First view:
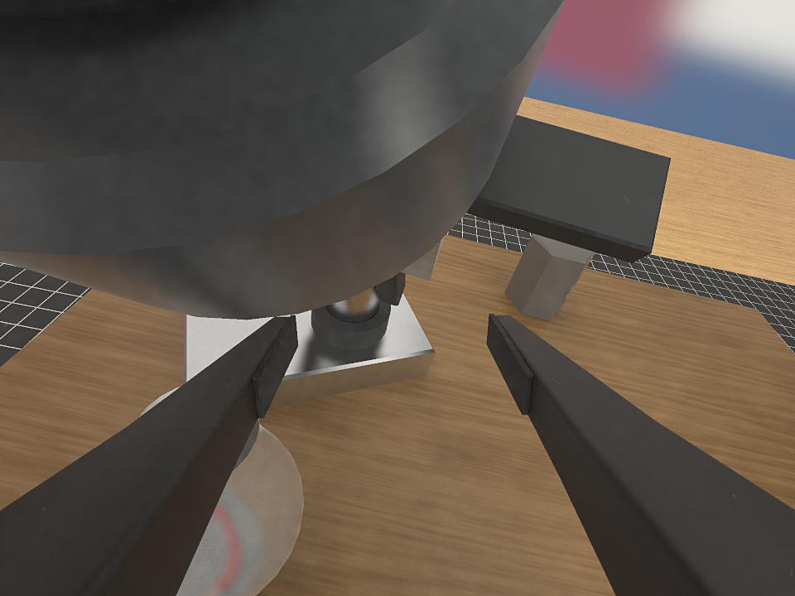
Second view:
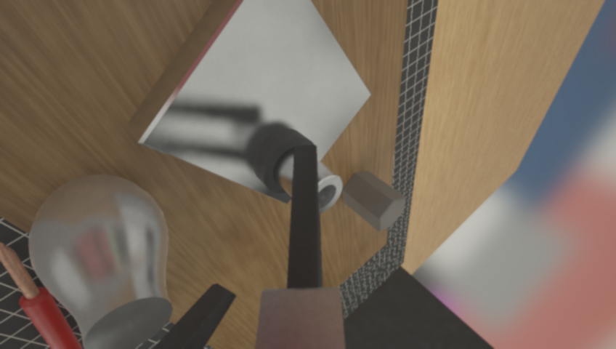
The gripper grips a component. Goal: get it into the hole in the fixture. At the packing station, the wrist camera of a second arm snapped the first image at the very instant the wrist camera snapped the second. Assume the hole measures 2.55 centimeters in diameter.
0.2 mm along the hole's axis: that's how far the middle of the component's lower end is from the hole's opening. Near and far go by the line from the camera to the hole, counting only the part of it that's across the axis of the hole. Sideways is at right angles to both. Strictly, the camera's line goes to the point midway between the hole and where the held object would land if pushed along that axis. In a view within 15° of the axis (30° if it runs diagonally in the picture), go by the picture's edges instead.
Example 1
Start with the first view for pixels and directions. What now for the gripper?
It's lined up and straight, so slide it straight in.
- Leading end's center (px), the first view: (352, 302)
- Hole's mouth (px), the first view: (352, 303)
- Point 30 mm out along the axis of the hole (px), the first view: (359, 251)
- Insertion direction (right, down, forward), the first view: [-0.18, 0.74, 0.65]
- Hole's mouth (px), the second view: (291, 166)
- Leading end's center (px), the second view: (291, 166)
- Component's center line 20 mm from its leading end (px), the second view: (313, 185)
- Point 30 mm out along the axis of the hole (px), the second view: (325, 195)
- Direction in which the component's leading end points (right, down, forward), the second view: [-0.61, -0.52, 0.60]
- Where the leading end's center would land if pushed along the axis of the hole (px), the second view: (291, 166)
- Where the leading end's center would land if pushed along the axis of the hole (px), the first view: (351, 303)
